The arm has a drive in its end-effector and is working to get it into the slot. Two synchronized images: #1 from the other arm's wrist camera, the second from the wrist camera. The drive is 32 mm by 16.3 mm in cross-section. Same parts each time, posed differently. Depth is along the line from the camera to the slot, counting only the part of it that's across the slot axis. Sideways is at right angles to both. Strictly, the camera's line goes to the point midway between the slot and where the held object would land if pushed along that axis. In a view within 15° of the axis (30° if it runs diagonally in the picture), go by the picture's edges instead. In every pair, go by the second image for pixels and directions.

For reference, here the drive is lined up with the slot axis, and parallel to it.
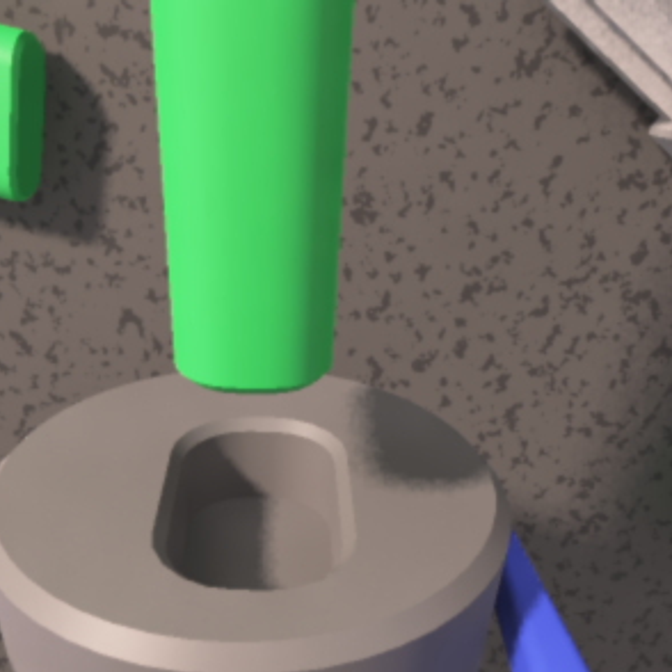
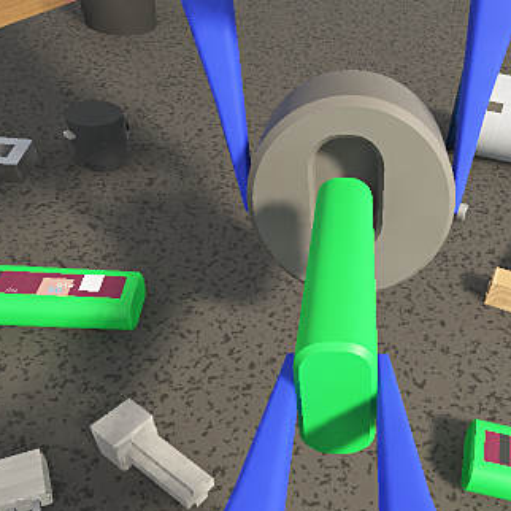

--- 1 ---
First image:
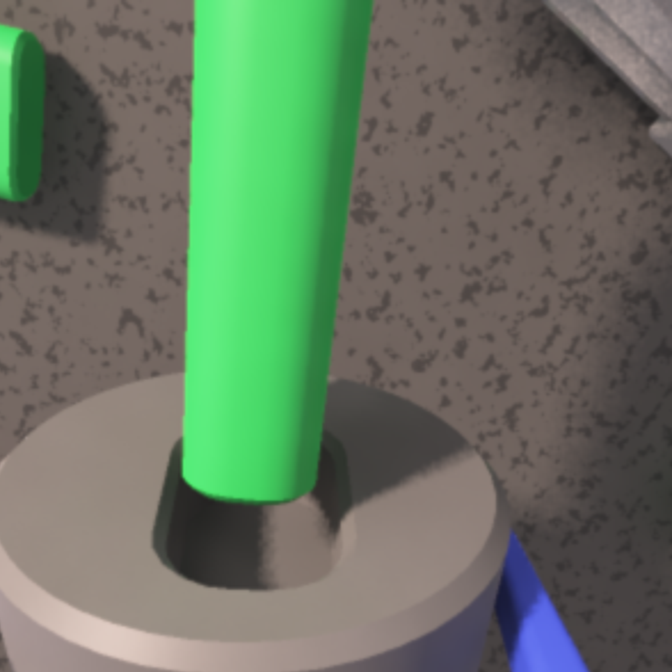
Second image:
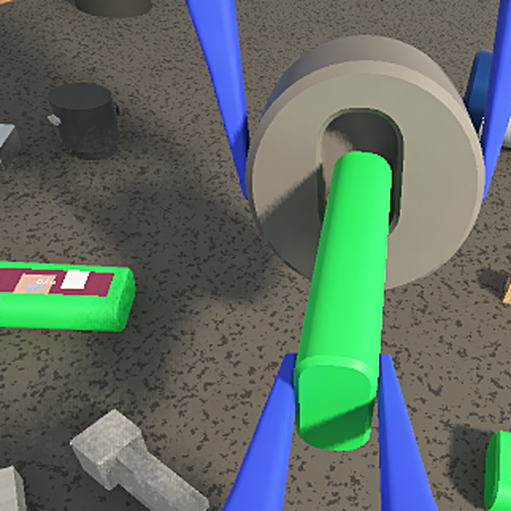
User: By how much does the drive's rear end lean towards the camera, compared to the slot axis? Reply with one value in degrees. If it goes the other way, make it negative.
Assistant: -7
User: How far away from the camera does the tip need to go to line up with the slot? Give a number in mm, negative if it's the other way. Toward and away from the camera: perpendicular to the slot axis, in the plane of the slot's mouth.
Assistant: -4.9
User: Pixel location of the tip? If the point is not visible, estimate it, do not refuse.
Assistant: (360, 202)
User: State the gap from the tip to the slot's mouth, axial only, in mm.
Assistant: 2.5 mm

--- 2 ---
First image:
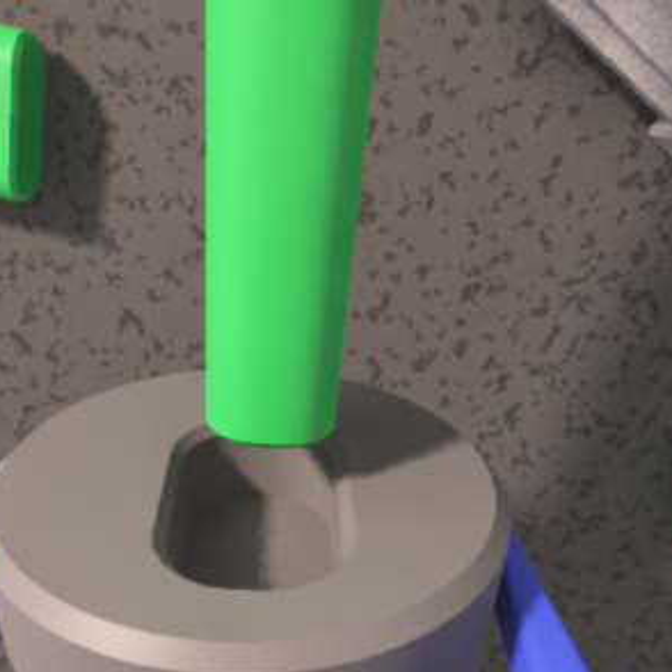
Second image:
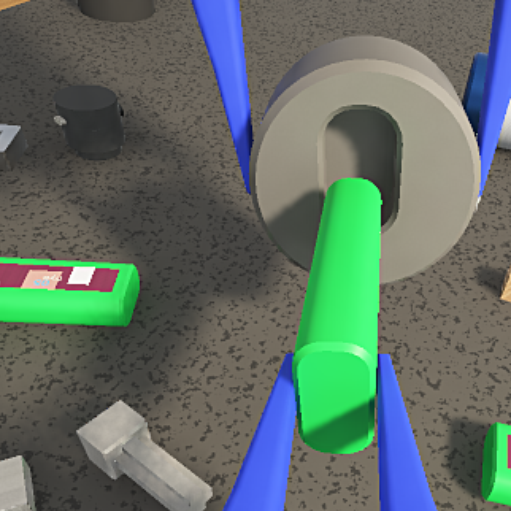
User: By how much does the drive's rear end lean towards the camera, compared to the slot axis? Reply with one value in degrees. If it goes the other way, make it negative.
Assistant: 0
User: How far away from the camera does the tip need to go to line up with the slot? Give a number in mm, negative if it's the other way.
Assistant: -12.5
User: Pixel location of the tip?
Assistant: (353, 228)
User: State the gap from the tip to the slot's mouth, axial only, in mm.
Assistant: 7.7 mm

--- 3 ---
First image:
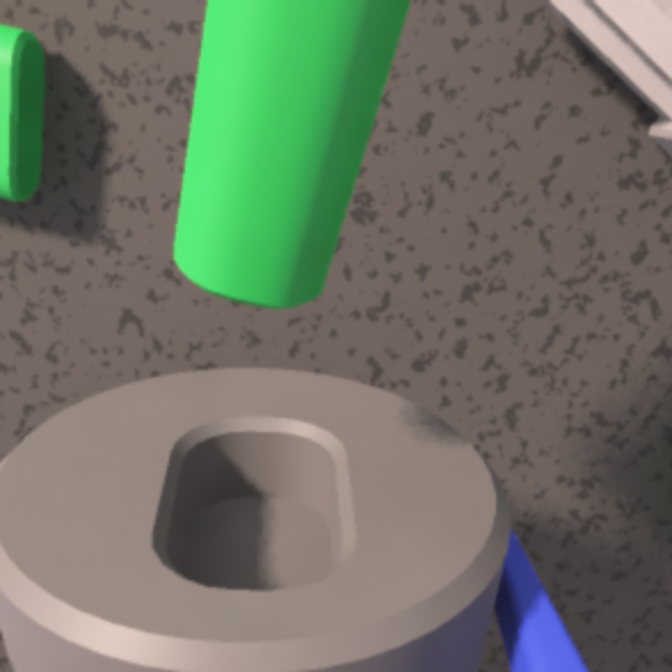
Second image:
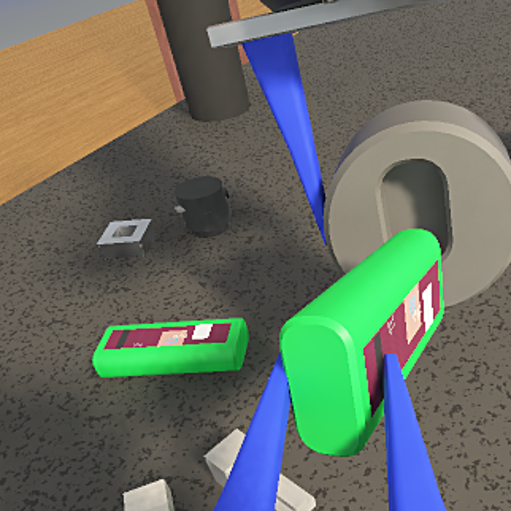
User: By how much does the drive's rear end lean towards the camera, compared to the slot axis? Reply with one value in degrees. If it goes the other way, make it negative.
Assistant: +11
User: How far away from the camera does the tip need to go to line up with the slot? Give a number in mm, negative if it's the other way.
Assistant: -7.6
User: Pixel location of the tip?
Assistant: (417, 279)
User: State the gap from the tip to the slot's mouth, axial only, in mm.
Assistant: 30.3 mm

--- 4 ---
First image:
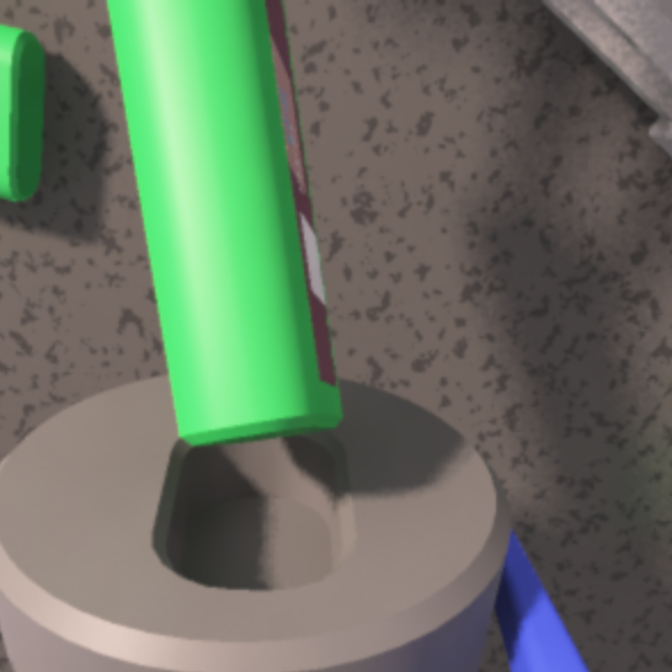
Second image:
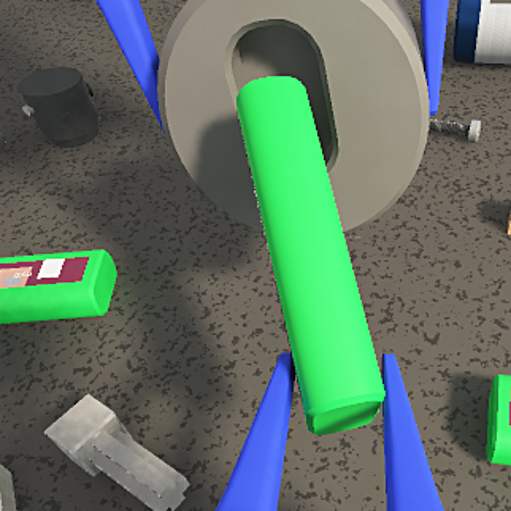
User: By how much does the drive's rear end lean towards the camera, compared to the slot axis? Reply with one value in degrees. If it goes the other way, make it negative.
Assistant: -23
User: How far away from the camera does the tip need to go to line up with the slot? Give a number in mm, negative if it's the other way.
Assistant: -0.7
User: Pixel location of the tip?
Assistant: (274, 124)
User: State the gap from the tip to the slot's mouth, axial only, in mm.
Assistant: 8.1 mm
